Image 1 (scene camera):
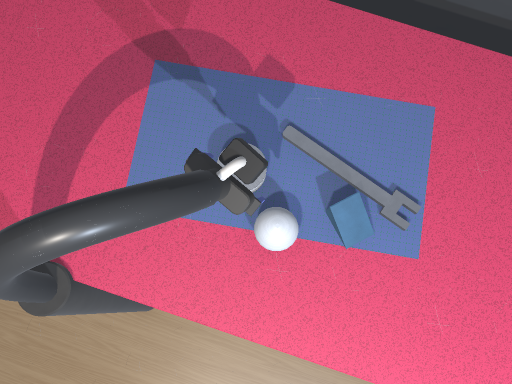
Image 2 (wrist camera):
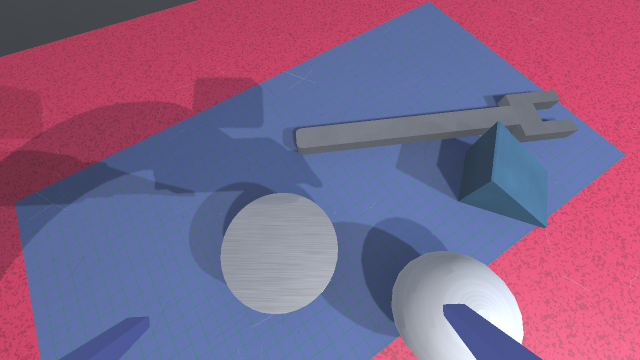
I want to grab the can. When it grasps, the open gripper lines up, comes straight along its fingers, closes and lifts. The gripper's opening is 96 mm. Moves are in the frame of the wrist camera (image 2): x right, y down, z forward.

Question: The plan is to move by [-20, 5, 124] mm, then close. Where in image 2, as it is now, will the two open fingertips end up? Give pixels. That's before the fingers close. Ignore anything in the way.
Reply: [228, 242] and [344, 237]

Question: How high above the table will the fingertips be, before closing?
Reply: 12 mm

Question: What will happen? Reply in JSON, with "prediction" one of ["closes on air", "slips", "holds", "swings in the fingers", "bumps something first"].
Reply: {"prediction": "holds"}

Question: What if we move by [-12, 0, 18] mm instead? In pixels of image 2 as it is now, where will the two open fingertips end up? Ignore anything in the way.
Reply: [150, 295] and [390, 285]

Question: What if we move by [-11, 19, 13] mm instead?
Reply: [144, 350] and [397, 340]
